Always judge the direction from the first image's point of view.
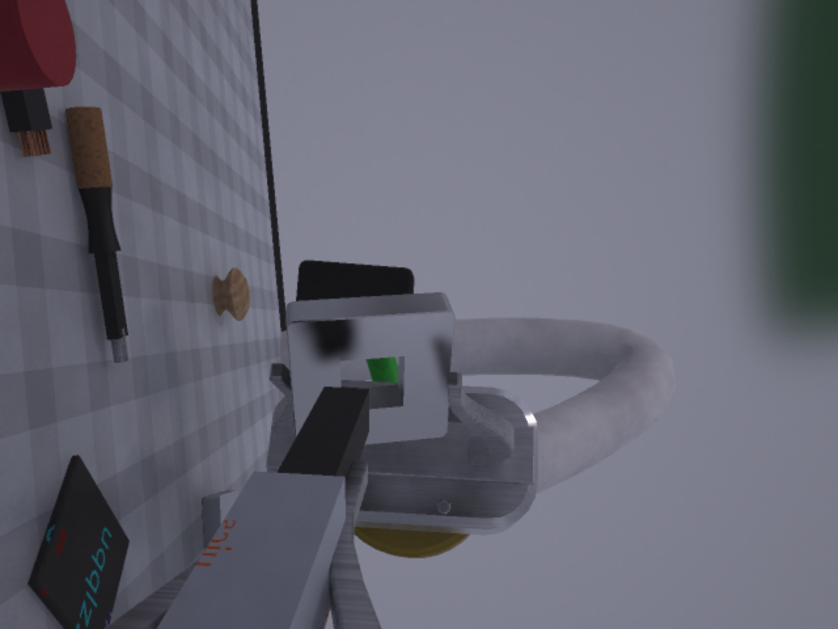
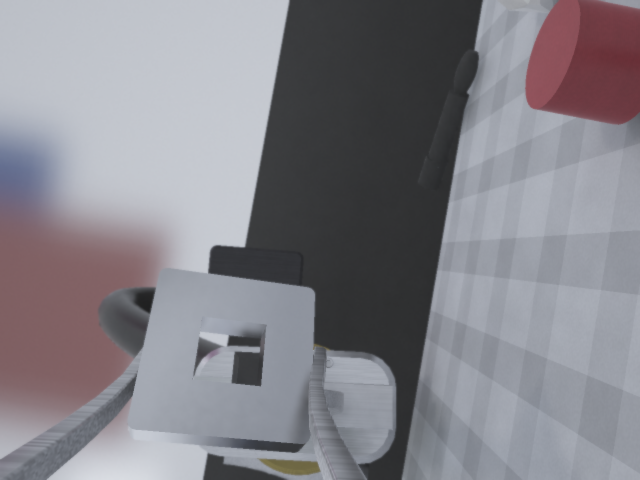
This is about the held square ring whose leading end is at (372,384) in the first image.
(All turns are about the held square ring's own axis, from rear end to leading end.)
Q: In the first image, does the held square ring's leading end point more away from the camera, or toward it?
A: toward

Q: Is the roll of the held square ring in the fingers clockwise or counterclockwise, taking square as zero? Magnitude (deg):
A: clockwise, 2°

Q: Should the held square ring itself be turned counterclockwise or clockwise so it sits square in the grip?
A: counterclockwise
